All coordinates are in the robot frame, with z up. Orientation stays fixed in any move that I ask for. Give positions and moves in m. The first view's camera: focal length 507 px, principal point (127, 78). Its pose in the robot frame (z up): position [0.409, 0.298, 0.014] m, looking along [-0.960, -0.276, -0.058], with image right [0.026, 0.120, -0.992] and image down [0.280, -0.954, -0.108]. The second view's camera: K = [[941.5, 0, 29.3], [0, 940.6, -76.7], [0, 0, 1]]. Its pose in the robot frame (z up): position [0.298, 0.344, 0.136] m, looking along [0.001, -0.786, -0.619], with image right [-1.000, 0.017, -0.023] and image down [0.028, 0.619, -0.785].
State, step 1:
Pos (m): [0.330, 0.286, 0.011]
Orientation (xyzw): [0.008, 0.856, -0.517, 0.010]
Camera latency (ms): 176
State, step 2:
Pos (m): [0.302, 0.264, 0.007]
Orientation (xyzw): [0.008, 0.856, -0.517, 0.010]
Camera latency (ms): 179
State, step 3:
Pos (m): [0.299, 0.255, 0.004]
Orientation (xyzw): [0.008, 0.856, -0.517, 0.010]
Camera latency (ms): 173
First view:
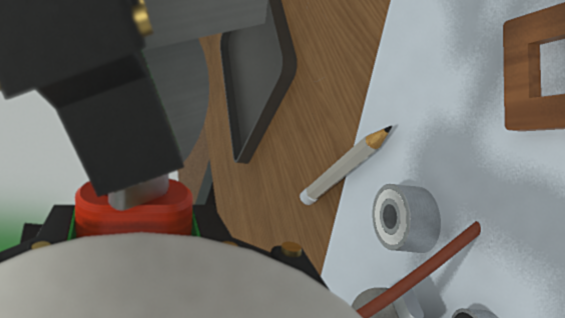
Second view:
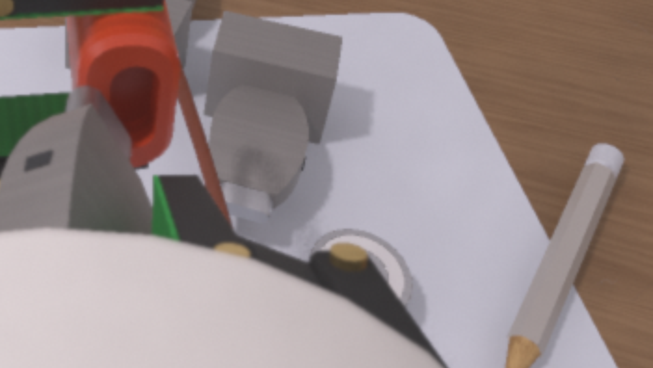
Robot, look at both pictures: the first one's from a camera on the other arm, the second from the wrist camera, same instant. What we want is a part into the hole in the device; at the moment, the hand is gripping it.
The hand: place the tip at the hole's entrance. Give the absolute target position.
[0.293, 0.254, 0.005]
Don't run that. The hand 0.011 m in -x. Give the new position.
[0.288, 0.255, 0.004]
